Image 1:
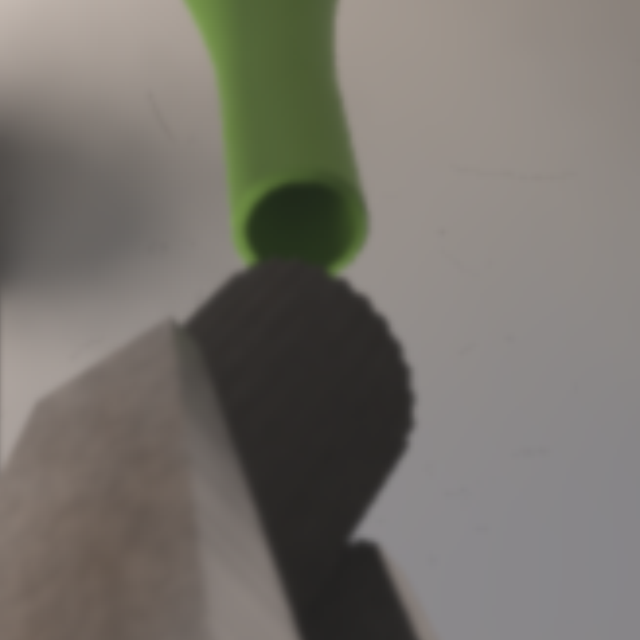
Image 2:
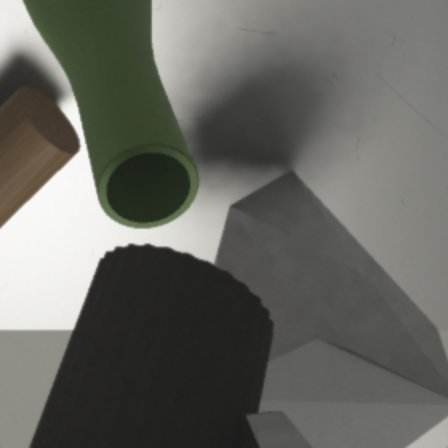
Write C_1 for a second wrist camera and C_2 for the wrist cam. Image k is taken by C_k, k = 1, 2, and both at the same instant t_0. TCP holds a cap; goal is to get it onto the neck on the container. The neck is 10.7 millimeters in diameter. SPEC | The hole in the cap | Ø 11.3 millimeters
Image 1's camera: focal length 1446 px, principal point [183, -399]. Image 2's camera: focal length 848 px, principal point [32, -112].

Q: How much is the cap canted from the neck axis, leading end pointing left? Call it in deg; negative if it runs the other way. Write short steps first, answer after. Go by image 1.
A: Leading end at [306, 374]
10 mm back along its center line: [241, 454]
If it were straight, that would be at [324, 501]
The difference has a component of 75.2 px left
At about 16.04 px/mm, that's 75.2 / 16.04 = 4.7 mm
Its back end leans asin(4.7 / 10) = 28° that way, so its leading end points right
Answer: -28
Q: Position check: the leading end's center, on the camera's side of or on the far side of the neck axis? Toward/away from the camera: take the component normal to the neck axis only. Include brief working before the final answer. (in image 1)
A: Image 1: leading end at [306, 374], neck at [300, 228]
Image 2: leading end at [182, 300], neck at [148, 188]
Let g be the gap along the axis, d the offset away from image 1's camera, and s the offset to the right in image 1
s ≈ -1.2 mm
In image 1 it looks 9.1 mm out along the axis: 0.64 g + 0.77 d + 0.01 s = 9.1
In image 2 it looks 0.0 mm across the axis (right is positive): 0.74 d + 0.67 s = 0.0
Solving: g = 12.9 mm, d = 1.1 mm
Answer: far side
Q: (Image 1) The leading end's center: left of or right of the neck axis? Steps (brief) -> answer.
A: Leading end at [306, 374], neck at [300, 228]
Gap along the axis ≈ 13.0 mm
Pushed straight on, it lands at [287, 241]
Its miss has a component of 15.4 px left
Scale that way ≈ 12.95 px/mm
Offset = 15.4 / 12.95 = 1.2 mm
Answer: left
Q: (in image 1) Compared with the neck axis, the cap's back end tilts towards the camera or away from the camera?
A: towards
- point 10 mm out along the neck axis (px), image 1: [316, 326]
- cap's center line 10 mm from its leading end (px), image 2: [149, 415]
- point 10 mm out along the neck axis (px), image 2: [170, 261]
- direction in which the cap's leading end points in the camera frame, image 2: [0.39, -0.58, 0.72]
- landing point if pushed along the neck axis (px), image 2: [151, 200]
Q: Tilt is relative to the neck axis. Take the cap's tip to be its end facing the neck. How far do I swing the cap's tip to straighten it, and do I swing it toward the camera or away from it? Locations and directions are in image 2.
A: 11°, away from the camera
